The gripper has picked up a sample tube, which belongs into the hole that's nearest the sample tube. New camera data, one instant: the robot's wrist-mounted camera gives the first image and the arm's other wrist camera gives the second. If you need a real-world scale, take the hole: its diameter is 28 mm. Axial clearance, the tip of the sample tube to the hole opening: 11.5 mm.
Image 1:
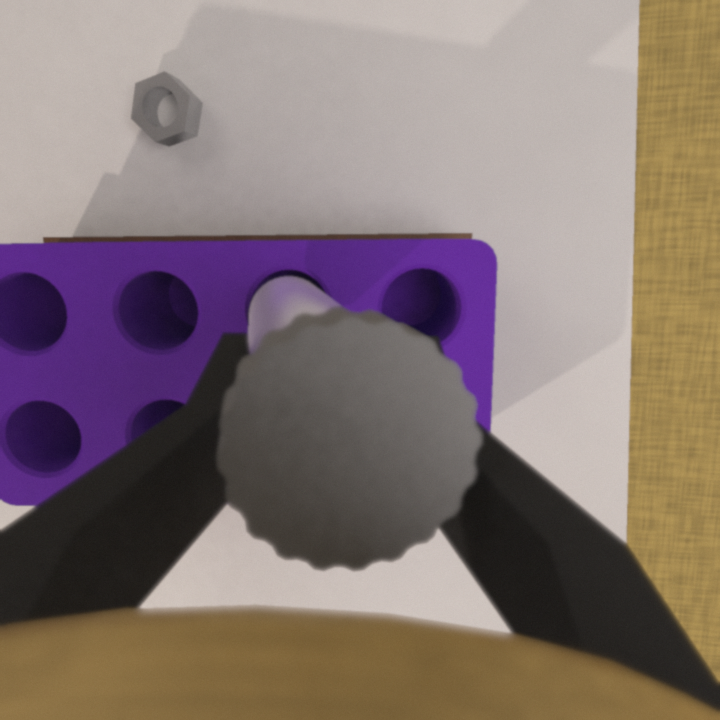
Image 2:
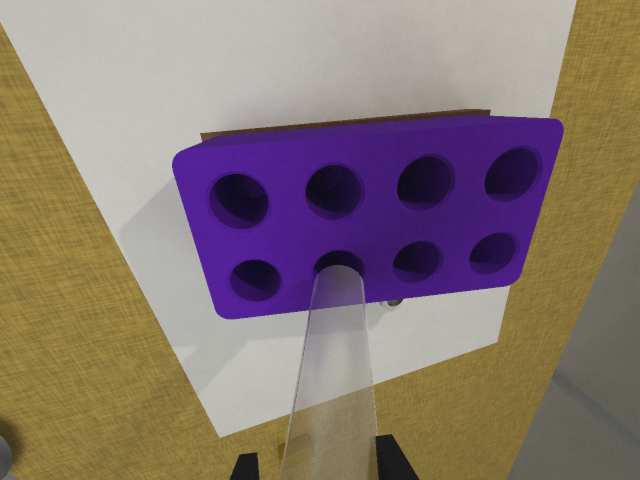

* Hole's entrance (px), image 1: [289, 310]
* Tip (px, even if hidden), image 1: [289, 315]
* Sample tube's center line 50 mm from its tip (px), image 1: [302, 342]
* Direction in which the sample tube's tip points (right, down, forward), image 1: [-0.18, -0.20, 0.96]
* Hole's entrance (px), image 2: [337, 273]
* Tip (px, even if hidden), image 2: [338, 285]
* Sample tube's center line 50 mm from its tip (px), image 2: [335, 366]
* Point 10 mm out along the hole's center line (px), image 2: [340, 283]
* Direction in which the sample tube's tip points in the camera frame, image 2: [0.09, -0.44, 0.89]
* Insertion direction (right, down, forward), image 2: [-0.10, -0.43, 0.89]
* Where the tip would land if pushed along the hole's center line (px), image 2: [335, 273]
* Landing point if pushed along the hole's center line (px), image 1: [293, 311]

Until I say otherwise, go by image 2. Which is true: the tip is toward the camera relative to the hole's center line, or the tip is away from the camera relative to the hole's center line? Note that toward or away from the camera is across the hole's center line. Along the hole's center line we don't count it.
Toward

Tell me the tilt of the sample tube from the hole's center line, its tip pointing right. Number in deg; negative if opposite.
10.4

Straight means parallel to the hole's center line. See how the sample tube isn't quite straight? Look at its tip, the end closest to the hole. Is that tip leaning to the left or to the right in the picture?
Right

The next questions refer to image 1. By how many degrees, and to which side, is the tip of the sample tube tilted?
10.6° to the left
